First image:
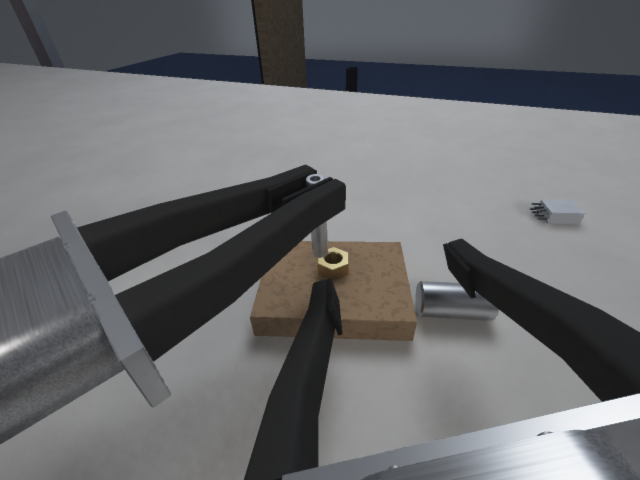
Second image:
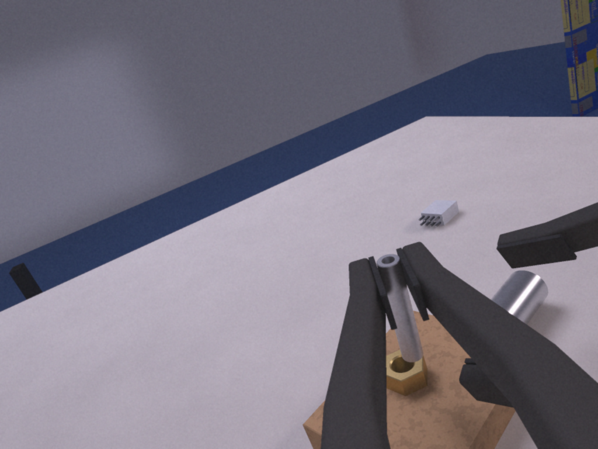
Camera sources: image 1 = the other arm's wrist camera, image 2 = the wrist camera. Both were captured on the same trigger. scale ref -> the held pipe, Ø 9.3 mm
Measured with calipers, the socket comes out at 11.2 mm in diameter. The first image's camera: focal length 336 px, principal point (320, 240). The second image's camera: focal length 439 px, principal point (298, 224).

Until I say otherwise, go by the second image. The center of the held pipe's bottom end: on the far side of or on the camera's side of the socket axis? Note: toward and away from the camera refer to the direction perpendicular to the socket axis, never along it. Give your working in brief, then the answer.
The second image: tip at (412, 354), socket at (402, 363)
The first image: tip at (320, 252), socket at (333, 257)
Let g be the gap along the axis, d the offset away from the second image's camera, and s the offset to the right in the second image
s ≈ 5.8 mm
In the second image it looks 2.5 mm out along the axis: 0.75 g + 0.66 d - 0.01 s = 2.5
In the first image it looks -7.5 mm across the axis (right is positive): 0.74 d + 0.67 s = -7.5
Solving: g = 17.0 mm, d = -15.4 mm
Final answer: Camera's side
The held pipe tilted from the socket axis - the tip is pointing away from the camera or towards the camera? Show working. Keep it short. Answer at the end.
If it were straight, the held pipe would be seen about 49° from end-on
It's seen about 47° from end-on
Its tail end leans 49 - 47 = 2° towards the camera, so its tip points away from the camera
Final answer: Away
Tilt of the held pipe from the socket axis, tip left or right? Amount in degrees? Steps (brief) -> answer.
Tip at (412, 354)
30 mm back along its center line: (398, 299)
If it were straight, that would be at (395, 298)
The difference has a component of 1.9 px right
At about 2.47 px/mm, that's 1.9 / 2.47 = 0.8 mm
Its tail end leans asin(0.8 / 30) = 2° that way, so its tip points left
Final answer: 2° left
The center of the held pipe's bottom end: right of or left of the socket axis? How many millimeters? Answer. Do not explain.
5.8 mm right
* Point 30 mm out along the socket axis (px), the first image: (332, 219)
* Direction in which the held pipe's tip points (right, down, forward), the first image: [0.05, 0.75, 0.65]
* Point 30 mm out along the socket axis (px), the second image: (386, 313)
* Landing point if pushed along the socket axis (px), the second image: (421, 383)
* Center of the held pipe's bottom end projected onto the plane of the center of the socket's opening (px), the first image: (321, 273)
